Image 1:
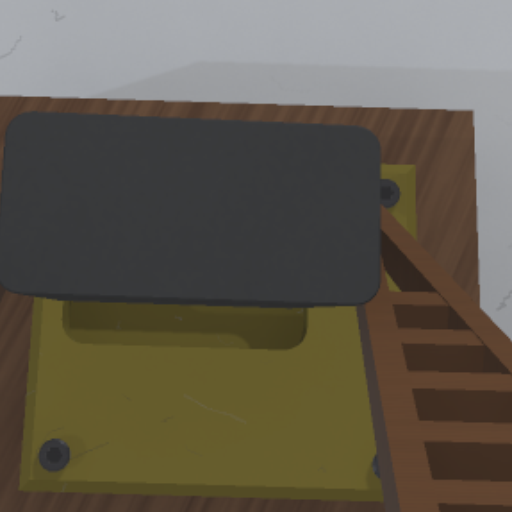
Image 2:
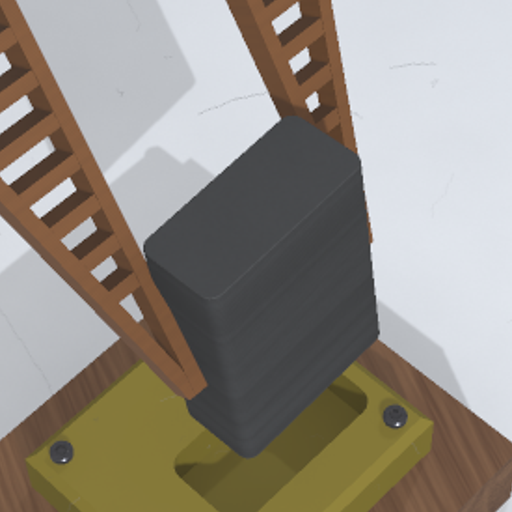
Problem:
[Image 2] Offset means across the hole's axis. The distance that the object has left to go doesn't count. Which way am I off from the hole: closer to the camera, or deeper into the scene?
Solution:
Closer to the camera.

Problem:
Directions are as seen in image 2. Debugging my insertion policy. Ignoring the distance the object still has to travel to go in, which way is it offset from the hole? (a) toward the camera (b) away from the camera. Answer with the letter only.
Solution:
a

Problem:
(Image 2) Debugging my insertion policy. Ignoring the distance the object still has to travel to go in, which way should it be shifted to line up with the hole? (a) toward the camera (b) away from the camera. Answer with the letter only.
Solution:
b

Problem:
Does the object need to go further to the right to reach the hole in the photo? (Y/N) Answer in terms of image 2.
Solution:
N

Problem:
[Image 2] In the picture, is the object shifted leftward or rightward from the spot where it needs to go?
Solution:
It's shifted rightward.

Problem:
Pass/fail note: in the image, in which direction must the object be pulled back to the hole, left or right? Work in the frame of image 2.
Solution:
Left

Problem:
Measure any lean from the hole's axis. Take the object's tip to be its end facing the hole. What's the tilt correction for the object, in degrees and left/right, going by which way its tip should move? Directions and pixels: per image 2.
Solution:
5° left
